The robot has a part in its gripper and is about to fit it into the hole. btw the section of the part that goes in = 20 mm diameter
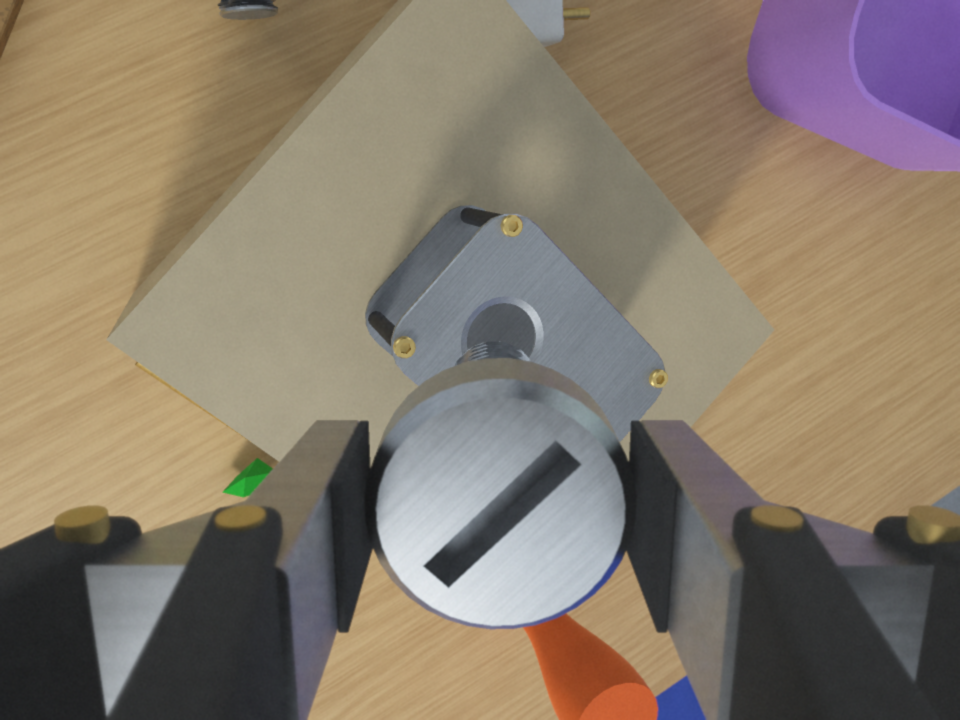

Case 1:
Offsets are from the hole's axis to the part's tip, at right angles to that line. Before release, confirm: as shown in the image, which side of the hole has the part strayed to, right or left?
Left

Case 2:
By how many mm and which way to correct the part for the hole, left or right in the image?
17.0 mm right

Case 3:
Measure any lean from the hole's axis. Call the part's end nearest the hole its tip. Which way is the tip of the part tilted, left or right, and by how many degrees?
Right, 19 degrees

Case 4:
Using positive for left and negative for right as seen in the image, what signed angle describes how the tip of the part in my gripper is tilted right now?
-19°
